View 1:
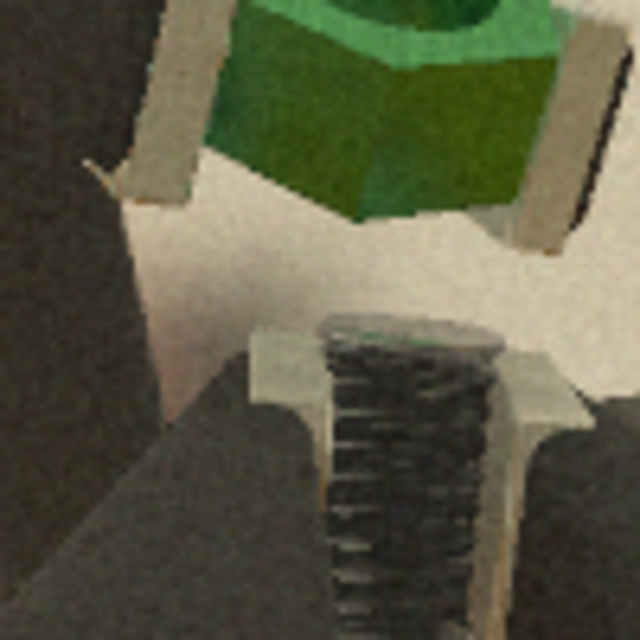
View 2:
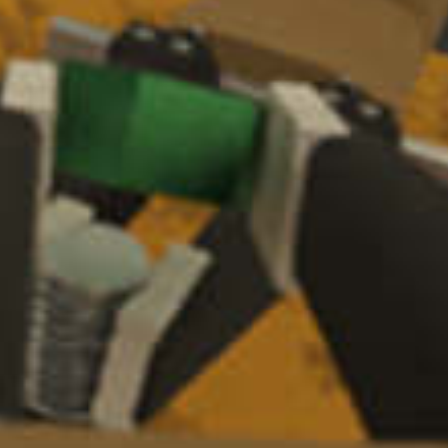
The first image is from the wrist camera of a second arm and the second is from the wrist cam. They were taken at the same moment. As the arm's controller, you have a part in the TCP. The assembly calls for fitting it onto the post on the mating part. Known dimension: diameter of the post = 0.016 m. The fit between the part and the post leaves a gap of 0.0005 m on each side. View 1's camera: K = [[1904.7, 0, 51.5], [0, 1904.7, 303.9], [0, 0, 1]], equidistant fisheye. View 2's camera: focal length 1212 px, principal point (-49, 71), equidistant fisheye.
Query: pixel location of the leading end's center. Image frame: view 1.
(355, 127)
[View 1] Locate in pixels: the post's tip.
(412, 326)
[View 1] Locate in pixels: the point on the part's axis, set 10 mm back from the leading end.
(381, 18)
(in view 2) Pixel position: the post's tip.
(97, 254)
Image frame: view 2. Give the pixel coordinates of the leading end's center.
(147, 187)
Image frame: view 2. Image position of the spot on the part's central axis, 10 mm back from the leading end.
(165, 111)
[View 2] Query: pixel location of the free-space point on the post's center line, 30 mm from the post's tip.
(137, 64)
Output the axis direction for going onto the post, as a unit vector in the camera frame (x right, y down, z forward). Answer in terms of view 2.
[-0.11, 0.87, 0.48]
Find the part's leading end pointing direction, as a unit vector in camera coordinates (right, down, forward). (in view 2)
[-0.23, 0.97, -0.01]
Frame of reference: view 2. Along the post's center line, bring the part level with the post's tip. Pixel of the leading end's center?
(125, 280)
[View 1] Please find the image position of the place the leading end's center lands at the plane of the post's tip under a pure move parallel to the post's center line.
(339, 316)
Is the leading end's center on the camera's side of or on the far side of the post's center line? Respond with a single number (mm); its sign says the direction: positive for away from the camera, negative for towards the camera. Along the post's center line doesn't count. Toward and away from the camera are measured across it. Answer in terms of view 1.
3
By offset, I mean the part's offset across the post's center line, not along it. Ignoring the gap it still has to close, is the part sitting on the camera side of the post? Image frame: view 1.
No
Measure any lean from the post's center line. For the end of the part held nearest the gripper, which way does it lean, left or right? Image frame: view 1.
right
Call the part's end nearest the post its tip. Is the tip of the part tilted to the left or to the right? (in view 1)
The tip is tilted to the left.
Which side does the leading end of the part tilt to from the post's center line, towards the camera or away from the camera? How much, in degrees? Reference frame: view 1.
28° away
